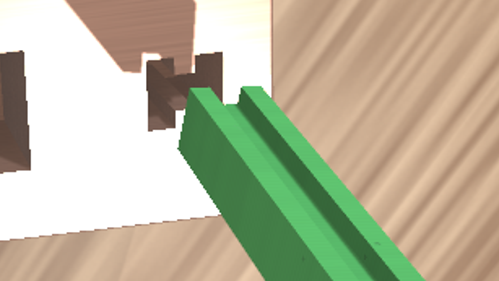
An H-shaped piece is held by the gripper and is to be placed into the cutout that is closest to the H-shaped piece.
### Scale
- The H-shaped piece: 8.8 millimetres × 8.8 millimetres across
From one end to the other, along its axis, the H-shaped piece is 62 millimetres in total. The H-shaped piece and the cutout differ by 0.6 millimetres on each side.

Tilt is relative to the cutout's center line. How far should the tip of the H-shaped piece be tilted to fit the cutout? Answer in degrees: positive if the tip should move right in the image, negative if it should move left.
+3.3°

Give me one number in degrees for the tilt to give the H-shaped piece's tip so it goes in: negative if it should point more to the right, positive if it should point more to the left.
-3.3°

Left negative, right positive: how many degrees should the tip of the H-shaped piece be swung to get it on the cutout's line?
3.3°

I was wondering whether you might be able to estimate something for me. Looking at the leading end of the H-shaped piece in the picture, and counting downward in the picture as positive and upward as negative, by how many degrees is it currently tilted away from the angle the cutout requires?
-10.8°

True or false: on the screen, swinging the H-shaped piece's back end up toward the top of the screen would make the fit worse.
False

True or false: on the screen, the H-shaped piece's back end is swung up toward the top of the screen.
False

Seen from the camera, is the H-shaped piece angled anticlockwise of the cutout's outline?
No

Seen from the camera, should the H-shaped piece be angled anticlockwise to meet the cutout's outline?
Yes

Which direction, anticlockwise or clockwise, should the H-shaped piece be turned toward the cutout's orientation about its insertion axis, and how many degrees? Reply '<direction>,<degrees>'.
anticlockwise,7.5

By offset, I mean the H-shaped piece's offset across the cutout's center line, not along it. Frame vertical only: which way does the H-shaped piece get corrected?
Toward the bottom

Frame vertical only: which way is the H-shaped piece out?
Toward the top

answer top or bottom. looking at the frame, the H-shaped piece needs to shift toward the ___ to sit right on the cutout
bottom
